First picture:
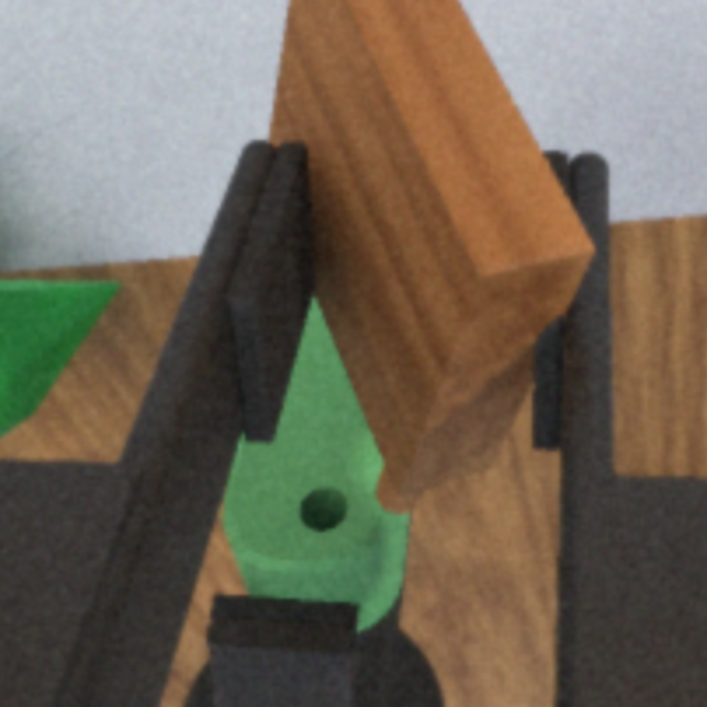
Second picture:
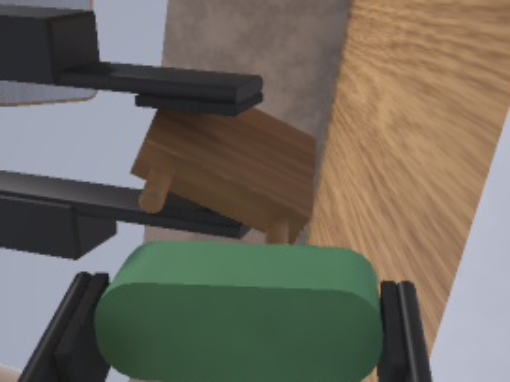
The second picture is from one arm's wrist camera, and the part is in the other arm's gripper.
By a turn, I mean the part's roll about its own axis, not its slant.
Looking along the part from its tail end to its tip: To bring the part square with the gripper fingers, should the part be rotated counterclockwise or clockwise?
Clockwise
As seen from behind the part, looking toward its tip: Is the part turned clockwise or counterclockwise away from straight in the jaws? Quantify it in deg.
27 degrees counterclockwise
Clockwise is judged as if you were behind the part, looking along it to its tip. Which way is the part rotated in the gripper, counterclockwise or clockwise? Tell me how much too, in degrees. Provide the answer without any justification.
27 degrees counterclockwise
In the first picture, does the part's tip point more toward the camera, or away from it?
Away
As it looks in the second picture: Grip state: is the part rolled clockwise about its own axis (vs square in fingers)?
Yes
